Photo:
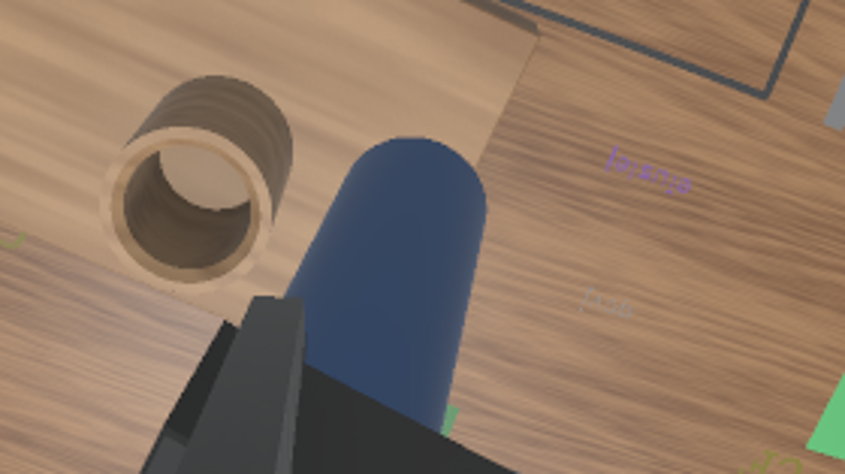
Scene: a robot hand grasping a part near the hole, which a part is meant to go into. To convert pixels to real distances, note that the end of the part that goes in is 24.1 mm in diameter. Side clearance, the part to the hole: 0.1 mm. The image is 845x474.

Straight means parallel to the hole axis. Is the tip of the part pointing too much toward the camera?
Yes

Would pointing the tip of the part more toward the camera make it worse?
Yes

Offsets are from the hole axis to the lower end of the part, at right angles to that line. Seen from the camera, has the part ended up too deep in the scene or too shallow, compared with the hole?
Too shallow

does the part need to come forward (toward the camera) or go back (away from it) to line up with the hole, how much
back, 21.3 mm

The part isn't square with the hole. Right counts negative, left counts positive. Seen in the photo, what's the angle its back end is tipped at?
6°

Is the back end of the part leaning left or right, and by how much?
Left, 6°

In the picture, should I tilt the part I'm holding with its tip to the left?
Yes

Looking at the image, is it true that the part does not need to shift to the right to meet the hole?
Yes

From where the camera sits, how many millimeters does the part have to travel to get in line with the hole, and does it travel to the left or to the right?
37.7 mm, to the left
